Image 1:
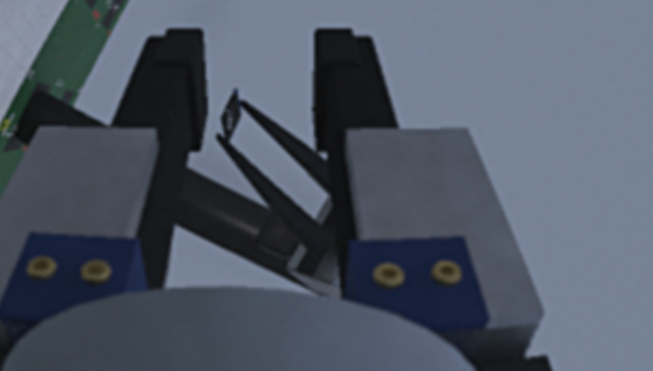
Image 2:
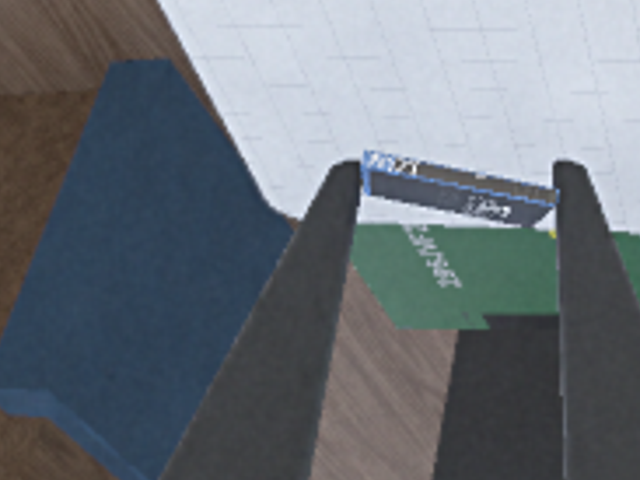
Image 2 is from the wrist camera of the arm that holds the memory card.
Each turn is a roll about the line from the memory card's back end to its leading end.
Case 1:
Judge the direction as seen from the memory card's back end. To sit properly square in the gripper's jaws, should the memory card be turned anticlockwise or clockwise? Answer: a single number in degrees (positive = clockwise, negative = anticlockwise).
-11
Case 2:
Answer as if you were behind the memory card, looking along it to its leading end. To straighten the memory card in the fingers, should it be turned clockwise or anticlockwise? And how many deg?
anticlockwise, 11 degrees
